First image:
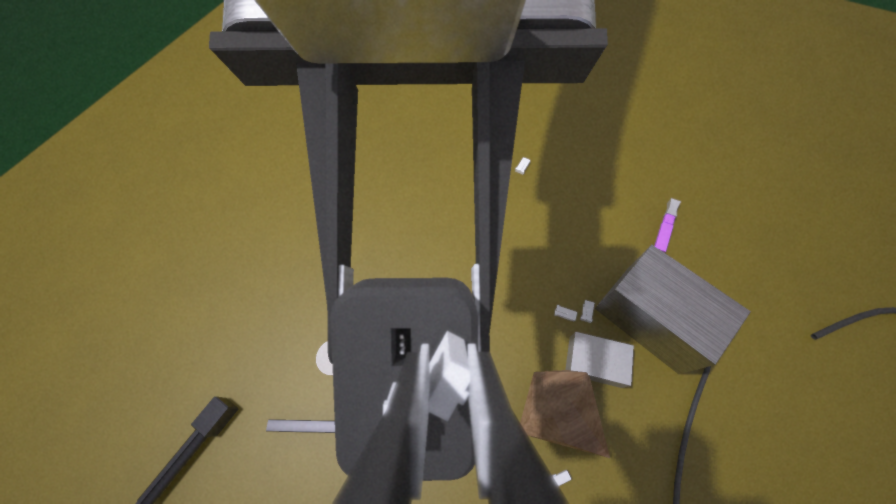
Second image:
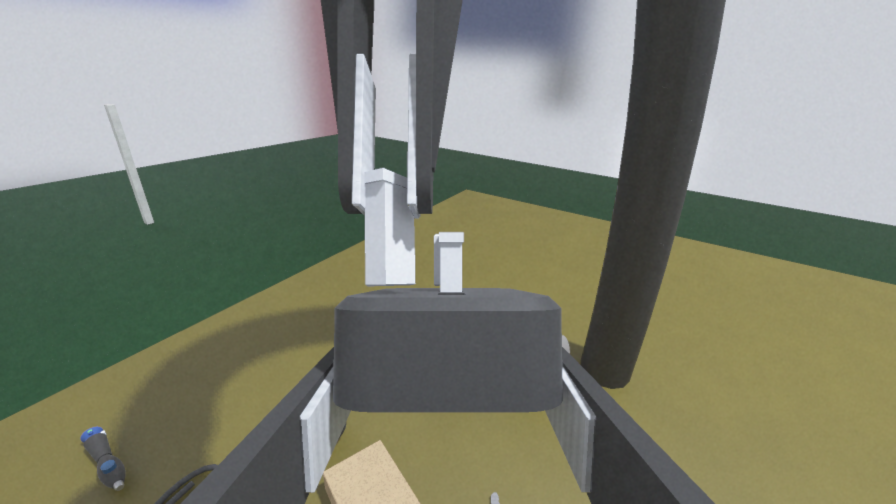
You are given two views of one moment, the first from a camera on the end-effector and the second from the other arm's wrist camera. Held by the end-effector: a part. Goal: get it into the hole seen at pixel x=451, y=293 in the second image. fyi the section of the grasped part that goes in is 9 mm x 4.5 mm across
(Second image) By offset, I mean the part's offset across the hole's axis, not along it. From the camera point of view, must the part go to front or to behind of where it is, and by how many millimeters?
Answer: To front, 1 mm
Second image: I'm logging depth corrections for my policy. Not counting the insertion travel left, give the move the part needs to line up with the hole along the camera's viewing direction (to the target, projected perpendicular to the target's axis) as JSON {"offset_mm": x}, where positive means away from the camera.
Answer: {"offset_mm": -1}
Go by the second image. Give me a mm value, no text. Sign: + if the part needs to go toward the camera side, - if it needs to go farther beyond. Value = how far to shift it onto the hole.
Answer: 1
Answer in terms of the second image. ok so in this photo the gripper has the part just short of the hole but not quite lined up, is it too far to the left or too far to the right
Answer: too far to the left
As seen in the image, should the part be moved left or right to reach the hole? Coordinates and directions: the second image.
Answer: Right
